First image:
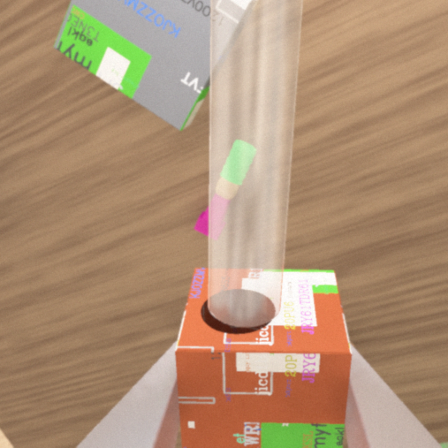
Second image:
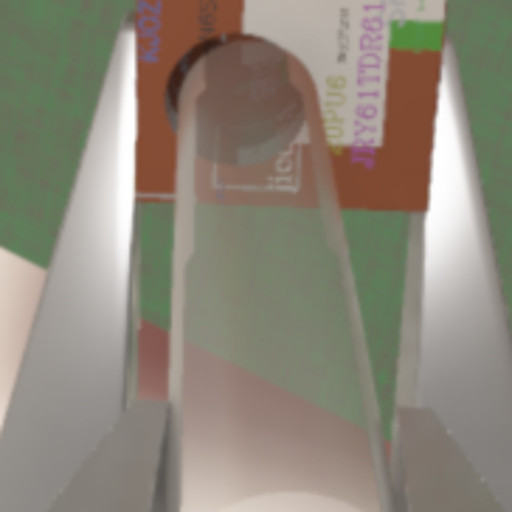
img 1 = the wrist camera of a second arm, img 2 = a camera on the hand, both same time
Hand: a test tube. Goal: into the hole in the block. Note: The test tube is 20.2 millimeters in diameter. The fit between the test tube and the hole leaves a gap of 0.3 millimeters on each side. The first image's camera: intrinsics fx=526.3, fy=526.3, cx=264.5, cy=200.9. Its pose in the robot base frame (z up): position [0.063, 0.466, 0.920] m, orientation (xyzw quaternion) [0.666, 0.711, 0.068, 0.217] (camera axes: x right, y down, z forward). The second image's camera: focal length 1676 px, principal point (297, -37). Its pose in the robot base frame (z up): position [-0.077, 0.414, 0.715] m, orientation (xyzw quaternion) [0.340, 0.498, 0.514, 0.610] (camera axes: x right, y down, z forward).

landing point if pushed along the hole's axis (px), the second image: (249, 101)
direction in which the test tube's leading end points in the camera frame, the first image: [-0.05, 0.92, 0.39]
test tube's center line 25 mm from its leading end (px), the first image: (247, 226)
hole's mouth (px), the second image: (236, 100)
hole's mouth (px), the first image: (238, 310)

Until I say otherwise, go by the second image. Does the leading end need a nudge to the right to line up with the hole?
no

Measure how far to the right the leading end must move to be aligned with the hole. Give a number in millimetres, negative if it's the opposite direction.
-2
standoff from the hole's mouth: 1 mm
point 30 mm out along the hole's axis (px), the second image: (233, 191)
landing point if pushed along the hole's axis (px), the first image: (244, 310)
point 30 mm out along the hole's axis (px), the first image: (237, 213)

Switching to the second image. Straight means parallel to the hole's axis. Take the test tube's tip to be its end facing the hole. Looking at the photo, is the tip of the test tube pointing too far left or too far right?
It's pointing too far left.

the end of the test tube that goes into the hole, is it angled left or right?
left
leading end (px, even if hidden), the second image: (249, 104)

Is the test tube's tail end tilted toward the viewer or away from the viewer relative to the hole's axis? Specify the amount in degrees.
toward, 2°

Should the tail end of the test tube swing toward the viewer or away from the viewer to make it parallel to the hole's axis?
away
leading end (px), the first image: (244, 307)
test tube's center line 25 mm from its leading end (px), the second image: (254, 172)

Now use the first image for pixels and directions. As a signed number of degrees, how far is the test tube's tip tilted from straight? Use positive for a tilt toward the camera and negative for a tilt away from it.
+2°

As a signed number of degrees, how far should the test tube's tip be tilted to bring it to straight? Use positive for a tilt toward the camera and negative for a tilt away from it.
-2°

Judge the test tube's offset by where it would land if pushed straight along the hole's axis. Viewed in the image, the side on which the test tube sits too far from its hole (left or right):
Right

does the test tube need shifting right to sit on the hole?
no

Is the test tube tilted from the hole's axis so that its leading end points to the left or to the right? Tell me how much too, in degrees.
left, 2°
